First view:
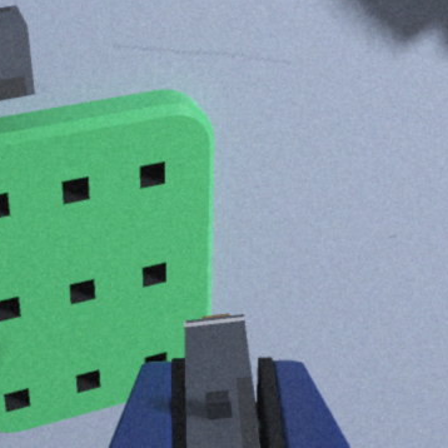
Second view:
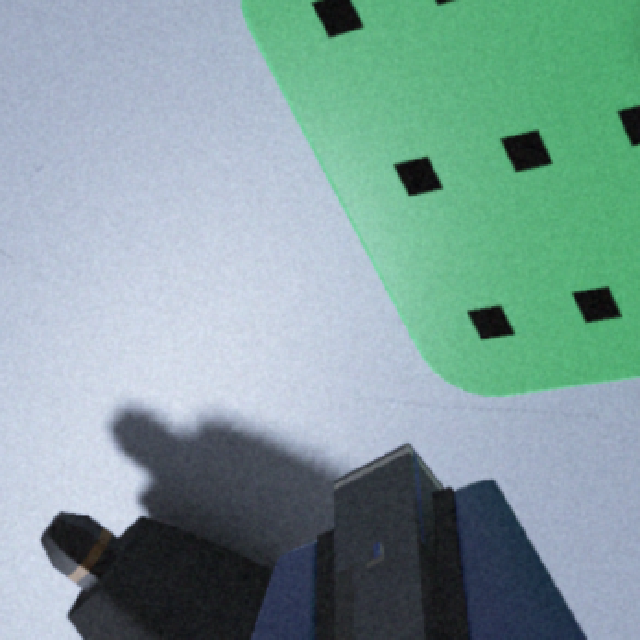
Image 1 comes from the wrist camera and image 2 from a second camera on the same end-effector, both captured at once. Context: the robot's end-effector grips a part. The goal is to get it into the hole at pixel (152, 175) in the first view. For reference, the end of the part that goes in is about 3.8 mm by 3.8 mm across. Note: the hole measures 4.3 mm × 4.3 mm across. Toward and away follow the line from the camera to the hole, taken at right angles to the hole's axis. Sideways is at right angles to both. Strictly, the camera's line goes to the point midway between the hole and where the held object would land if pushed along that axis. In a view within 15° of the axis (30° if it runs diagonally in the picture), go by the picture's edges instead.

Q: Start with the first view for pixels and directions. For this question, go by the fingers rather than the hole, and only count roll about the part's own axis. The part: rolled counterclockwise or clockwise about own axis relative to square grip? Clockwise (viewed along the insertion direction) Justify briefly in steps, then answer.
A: Across its tip, its midline runs from (203, 326) to (231, 323)
Square in the fingers, that would run from (203, 325) to (231, 325)
So it's rolled about 7° counterclockwise
So: counterclockwise
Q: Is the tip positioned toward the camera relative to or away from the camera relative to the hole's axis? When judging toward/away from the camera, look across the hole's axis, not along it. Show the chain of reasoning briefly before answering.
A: The first view: tip at (217, 325), hole at (152, 175)
The second view: tip at (400, 465), hole at (490, 322)
Let g be the gap along the axis, d the offset away from the first view's camera, and s the offset to the right in the first view
s ≈ -3.3 mm
In the first view it looks 22.1 mm out along the axis: 0.61 g + 0.8 d + 0.01 s = 22.1
In the second view it looks 15.3 mm out along the axis: 0.67 g - 0.35 d + 0.66 s = 15.3
Solving: g = 29.0 mm, d = 5.6 mm
So: away
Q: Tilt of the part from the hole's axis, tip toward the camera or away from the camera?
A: away
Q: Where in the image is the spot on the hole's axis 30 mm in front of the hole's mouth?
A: (224, 290)
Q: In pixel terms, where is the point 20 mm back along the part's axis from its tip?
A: (225, 438)
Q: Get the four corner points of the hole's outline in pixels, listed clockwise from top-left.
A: (139, 166), (165, 161), (165, 183), (140, 188)
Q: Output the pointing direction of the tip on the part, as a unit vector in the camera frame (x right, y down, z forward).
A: [0.00, -0.43, 0.90]
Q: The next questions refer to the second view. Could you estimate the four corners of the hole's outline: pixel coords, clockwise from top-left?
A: (466, 310), (501, 304), (515, 334), (481, 340)
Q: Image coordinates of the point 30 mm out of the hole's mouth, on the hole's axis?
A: (420, 523)
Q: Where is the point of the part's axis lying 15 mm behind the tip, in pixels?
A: (409, 585)
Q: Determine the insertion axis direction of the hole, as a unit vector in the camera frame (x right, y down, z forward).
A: [0.32, -0.51, 0.80]
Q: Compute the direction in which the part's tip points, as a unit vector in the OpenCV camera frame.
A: [0.00, -0.43, 0.90]
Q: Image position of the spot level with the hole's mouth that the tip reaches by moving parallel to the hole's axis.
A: (472, 275)
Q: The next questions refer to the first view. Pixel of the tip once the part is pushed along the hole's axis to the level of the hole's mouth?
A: (149, 209)
